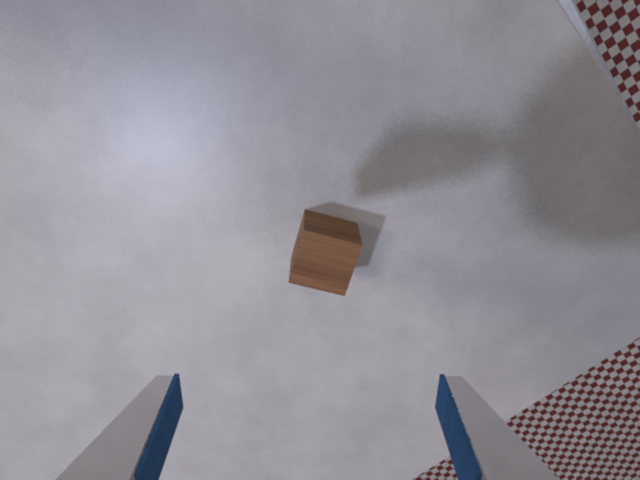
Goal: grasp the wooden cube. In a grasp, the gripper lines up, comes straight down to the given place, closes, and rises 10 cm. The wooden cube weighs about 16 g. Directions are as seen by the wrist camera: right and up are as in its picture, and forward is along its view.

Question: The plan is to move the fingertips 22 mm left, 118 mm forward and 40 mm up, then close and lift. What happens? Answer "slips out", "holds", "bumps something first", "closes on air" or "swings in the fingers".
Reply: bumps something first
